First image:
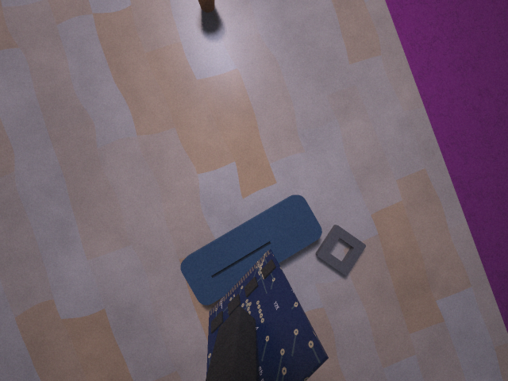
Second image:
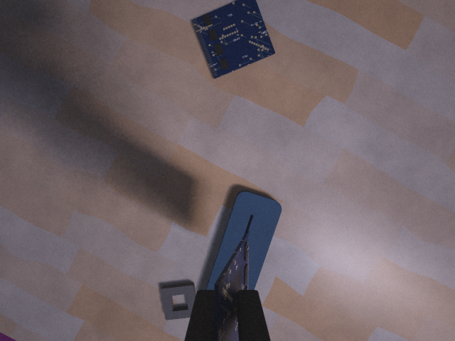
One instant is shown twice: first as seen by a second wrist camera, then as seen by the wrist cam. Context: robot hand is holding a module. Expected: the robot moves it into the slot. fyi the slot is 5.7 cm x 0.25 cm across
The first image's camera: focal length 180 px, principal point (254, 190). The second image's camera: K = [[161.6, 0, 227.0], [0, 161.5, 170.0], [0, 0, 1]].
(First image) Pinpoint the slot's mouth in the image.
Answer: (241, 259)

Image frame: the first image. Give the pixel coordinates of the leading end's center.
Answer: (240, 280)

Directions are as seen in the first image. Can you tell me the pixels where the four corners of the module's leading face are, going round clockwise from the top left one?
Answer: (268, 249), (270, 250), (212, 311), (210, 310)

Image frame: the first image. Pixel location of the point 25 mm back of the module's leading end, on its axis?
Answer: (246, 316)

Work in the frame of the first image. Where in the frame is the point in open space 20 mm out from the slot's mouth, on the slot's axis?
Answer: (240, 269)

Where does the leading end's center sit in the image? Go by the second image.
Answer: (247, 271)

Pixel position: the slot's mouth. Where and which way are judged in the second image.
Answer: (242, 243)

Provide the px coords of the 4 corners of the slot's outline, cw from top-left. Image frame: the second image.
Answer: (251, 214), (253, 215), (234, 270), (232, 270)

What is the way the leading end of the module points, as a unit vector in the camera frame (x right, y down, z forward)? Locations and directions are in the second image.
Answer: [0.30, 0.04, 0.95]

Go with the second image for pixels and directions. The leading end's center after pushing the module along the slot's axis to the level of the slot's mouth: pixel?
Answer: (243, 243)

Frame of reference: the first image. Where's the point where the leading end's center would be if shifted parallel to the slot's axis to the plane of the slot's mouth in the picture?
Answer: (241, 259)

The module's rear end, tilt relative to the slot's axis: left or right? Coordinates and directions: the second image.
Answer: left

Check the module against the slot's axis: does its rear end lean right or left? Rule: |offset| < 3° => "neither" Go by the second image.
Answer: left

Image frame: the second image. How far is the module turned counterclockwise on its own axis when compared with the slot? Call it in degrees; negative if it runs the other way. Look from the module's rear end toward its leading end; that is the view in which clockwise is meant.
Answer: 18

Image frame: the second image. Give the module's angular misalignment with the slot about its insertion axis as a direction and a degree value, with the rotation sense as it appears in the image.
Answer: anticlockwise 18 deg

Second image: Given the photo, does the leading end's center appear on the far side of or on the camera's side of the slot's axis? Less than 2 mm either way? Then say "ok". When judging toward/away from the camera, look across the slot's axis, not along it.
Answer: ok

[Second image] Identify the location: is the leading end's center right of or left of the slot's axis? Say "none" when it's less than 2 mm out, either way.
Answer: none

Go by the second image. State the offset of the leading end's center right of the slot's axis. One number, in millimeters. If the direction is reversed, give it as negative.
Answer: 0.3

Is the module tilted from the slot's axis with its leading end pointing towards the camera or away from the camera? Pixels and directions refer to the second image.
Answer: away

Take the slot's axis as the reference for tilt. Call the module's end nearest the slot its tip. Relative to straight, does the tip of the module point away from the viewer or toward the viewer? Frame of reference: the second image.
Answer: away

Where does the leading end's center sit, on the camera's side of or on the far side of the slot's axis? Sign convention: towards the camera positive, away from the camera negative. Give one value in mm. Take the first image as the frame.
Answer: 0.4
